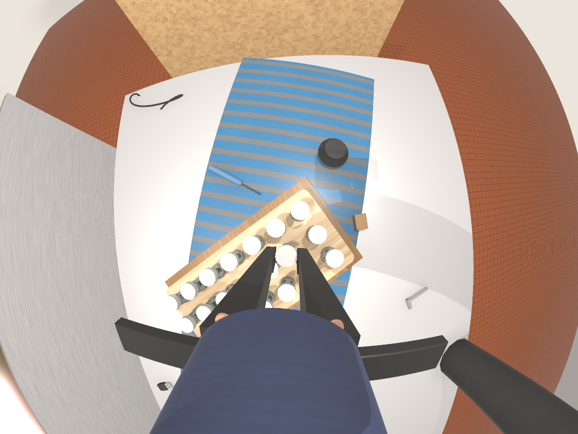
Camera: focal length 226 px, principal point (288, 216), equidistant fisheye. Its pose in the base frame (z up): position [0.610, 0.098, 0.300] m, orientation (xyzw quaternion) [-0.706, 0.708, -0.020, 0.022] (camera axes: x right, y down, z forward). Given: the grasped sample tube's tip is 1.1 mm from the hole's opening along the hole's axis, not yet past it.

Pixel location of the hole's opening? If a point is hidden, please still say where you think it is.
(292, 249)
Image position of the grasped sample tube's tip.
(287, 249)
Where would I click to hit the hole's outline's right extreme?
(300, 249)
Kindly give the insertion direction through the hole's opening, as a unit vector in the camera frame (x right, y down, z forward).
[0.00, 0.06, 1.00]
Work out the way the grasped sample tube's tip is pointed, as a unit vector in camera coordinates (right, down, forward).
[0.00, 0.06, 1.00]
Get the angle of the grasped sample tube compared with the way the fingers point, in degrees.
13
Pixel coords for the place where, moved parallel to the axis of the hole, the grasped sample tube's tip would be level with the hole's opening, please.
(287, 249)
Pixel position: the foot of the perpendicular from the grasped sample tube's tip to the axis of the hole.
(292, 249)
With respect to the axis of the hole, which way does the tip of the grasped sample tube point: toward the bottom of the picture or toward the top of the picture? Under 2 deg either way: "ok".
ok
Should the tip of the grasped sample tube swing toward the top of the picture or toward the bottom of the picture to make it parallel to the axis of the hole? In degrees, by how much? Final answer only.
0 deg
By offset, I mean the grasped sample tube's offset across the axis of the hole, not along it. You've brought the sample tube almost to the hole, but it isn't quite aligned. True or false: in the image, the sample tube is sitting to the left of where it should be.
True
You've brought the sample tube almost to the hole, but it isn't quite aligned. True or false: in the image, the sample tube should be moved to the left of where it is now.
False
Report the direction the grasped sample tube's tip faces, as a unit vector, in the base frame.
[0.00, 0.00, -1.00]
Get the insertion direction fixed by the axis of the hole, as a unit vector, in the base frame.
[0.00, 0.00, -1.00]
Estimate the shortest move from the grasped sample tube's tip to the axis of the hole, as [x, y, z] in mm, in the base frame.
[0.1, -6.4, 0.0]
